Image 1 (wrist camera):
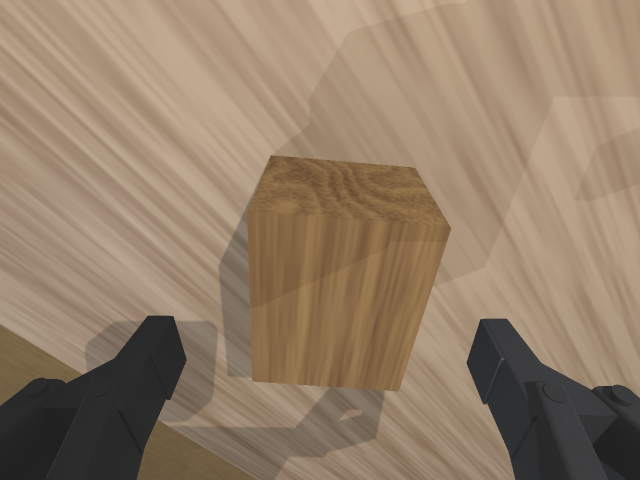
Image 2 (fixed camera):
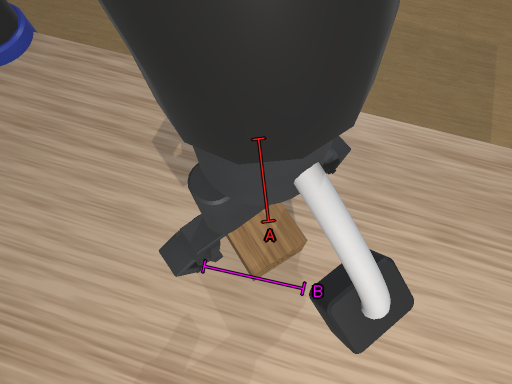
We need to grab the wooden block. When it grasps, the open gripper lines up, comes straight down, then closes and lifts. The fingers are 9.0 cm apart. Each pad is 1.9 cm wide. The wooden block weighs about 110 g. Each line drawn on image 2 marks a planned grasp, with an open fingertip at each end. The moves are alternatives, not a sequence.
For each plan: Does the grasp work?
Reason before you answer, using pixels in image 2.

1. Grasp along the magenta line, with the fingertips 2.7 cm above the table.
Open fingertips: (204, 266) and (303, 288)
Way in: clear.
The fingers overlap it by 2.0 cm from their tips.
They meet a corner or a slope.
That's too steep for friction to hold.
Answer: No

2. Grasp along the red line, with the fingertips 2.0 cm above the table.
Open fingertips: (258, 138) and (268, 221)
Way in: a finger hits the wooden block at (280, 212).
Answer: No
